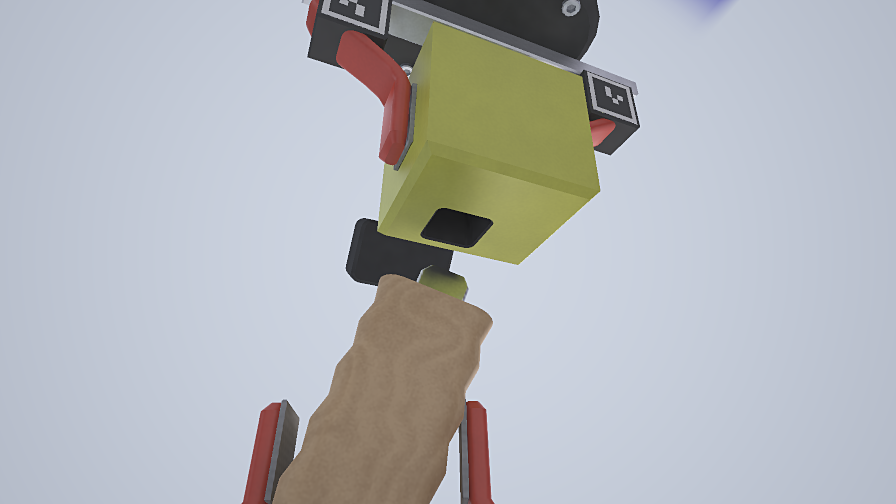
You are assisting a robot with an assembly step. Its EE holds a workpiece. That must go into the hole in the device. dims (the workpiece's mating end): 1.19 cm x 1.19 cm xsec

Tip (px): [445, 280]
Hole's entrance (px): [456, 229]
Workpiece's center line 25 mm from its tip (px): [408, 370]
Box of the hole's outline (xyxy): [420, 207, 493, 248]
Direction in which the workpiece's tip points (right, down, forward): [0.31, -0.74, 0.60]
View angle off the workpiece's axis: 56°
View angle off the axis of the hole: 57°
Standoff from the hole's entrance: 10.7 mm
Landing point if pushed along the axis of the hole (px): [446, 242]

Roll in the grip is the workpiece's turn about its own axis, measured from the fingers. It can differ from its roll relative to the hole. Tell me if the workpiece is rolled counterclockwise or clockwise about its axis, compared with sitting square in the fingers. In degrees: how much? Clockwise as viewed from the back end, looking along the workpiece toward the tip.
12° clockwise

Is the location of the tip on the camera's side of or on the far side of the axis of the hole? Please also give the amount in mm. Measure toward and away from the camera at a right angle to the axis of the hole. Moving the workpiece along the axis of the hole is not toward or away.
6.3 mm to the far side

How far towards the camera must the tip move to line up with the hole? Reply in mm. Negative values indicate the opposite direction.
+6.3

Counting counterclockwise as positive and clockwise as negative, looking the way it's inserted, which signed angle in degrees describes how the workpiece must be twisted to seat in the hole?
-11°

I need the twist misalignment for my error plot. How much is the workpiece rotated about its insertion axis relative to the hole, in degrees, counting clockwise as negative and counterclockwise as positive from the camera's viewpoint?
11°

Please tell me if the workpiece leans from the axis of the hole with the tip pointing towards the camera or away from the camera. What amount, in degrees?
8° away

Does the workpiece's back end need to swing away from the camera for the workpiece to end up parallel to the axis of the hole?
Yes

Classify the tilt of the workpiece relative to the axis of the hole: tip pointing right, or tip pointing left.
Right

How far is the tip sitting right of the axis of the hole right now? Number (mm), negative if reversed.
-2.4

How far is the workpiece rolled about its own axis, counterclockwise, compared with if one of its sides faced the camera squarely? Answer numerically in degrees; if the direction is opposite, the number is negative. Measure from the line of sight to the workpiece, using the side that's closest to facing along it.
0
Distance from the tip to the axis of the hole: 6.8 mm
